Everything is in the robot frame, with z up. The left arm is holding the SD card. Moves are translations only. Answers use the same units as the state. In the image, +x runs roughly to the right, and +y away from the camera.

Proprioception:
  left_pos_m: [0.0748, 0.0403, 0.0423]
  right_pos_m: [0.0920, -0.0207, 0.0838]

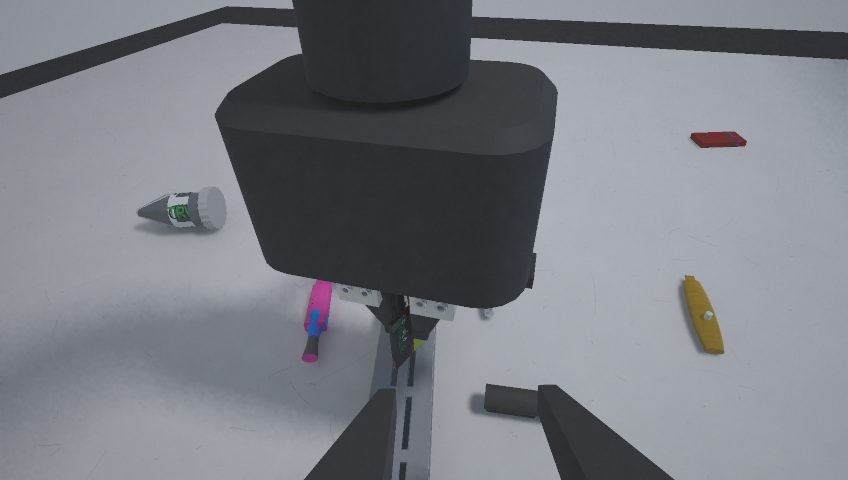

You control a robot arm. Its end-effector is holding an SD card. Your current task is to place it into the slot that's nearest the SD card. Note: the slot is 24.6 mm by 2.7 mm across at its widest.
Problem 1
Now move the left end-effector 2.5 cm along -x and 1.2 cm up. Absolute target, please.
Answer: [0.0498, 0.0403, 0.0543]

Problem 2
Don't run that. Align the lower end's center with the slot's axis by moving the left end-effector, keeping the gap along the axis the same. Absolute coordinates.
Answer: [0.0746, 0.0403, 0.0423]
